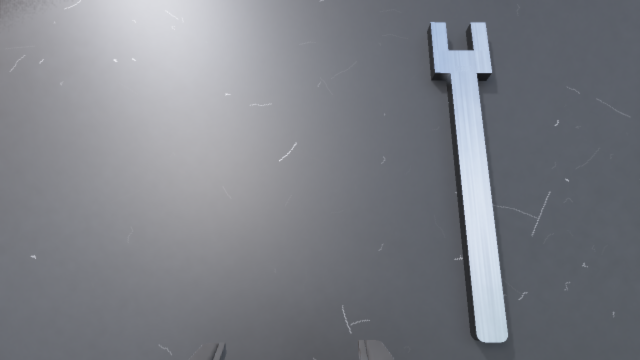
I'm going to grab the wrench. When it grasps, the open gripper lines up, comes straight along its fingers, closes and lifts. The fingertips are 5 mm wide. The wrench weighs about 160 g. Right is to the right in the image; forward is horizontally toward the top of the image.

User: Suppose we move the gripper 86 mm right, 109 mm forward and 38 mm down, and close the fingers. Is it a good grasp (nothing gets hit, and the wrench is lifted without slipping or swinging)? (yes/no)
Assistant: yes

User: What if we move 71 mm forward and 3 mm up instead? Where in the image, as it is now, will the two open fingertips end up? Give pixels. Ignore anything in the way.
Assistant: [236, 156] and [353, 154]
